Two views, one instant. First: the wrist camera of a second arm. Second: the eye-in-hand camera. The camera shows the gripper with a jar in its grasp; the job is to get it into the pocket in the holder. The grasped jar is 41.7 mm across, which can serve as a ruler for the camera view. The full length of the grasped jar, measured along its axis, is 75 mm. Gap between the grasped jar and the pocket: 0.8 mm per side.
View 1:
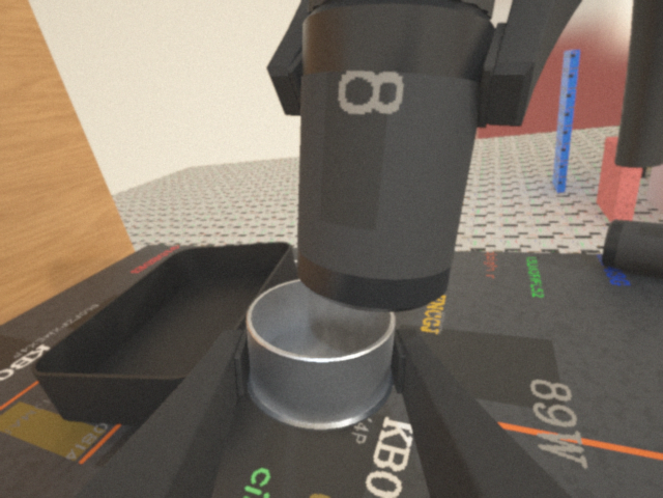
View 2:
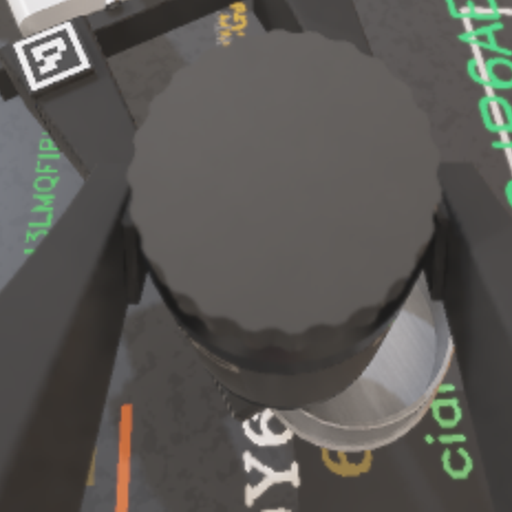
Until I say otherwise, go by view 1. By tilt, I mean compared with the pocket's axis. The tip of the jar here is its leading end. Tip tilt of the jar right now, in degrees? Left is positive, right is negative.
+2°
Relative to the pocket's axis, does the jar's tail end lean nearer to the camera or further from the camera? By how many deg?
Further, 3°
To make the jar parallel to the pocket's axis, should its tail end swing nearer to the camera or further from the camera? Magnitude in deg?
Nearer, 3°
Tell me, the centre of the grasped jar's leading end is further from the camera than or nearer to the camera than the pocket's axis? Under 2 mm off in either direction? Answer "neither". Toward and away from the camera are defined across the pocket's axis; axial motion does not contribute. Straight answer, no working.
Nearer
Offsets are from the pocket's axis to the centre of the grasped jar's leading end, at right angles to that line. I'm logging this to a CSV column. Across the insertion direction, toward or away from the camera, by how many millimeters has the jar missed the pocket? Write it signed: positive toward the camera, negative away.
5.3
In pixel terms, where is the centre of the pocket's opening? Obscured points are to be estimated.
(321, 311)
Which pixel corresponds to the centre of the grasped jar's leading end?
(370, 278)
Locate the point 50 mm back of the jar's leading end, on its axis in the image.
(390, 85)
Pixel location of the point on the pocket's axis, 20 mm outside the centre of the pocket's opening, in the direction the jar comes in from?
(322, 252)
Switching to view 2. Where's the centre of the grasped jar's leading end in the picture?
(286, 296)
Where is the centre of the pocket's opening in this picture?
(353, 311)
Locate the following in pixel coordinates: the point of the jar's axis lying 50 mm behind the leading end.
(286, 223)
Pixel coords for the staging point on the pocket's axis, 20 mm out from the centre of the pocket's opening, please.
(361, 284)
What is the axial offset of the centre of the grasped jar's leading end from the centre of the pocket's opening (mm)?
14.8 mm
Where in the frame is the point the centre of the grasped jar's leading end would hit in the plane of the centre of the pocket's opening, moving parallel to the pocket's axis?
(286, 315)
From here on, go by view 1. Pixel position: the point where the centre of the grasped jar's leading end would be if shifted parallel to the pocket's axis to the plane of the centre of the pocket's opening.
(367, 322)
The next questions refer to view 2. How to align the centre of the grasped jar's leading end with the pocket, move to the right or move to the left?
Right
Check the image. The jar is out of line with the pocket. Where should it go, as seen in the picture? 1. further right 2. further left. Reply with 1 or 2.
1
